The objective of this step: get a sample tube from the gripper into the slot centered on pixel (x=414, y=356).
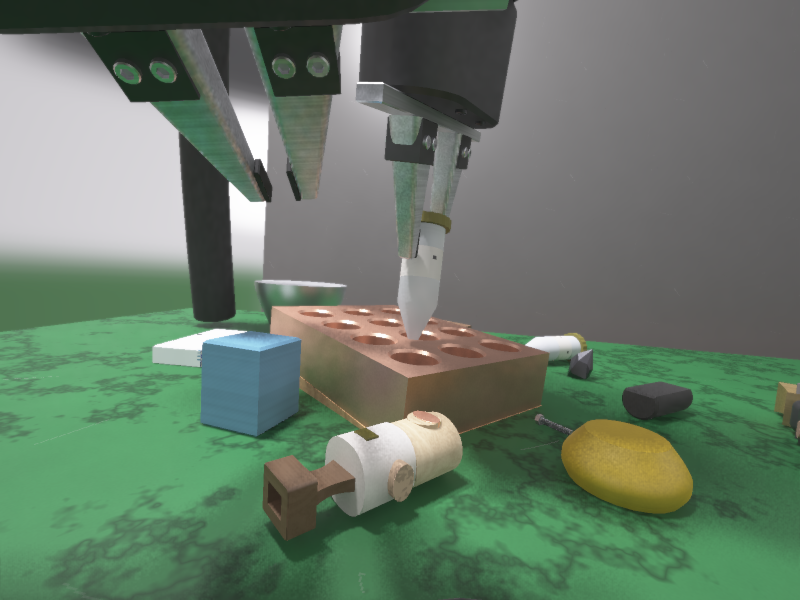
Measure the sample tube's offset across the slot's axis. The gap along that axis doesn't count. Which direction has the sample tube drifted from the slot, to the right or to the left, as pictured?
It has drifted to the left.
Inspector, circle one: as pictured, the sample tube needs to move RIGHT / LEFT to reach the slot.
Right
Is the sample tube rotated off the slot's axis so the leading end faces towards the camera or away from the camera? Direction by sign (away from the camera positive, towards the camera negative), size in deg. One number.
-13
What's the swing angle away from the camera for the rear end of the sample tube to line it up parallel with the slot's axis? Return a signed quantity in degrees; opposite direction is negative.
-13
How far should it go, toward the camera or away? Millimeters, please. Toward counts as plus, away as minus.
+19 mm
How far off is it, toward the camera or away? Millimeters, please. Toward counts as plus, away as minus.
-19 mm
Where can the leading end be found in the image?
(412, 339)
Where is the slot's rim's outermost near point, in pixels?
(413, 363)
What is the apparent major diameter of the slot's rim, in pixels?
49
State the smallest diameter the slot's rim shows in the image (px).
14
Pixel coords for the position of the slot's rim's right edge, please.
(438, 359)
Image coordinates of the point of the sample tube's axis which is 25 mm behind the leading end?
(418, 291)
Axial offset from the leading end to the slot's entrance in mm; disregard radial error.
3 mm
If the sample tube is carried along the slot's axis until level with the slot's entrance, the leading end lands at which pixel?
(412, 345)
